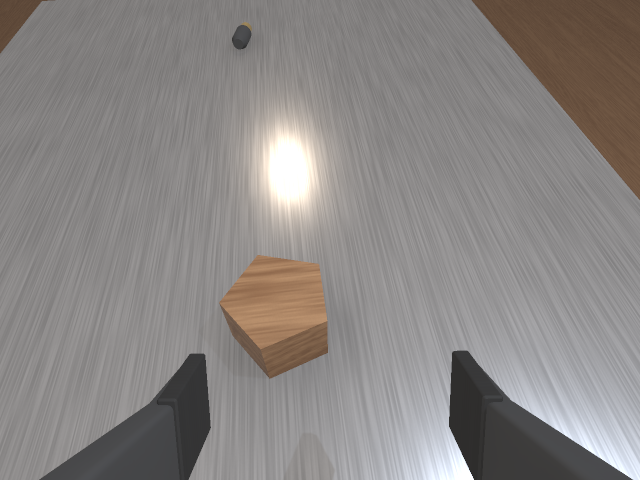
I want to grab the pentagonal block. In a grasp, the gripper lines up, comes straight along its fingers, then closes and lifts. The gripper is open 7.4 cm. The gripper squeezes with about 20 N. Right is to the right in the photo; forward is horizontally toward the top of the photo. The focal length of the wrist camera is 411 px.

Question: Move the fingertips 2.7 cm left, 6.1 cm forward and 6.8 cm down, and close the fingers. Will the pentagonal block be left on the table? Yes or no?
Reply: No

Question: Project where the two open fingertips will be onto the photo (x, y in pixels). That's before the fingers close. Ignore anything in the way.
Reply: (207, 321) and (346, 319)

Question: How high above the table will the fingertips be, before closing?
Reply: 2.3 cm
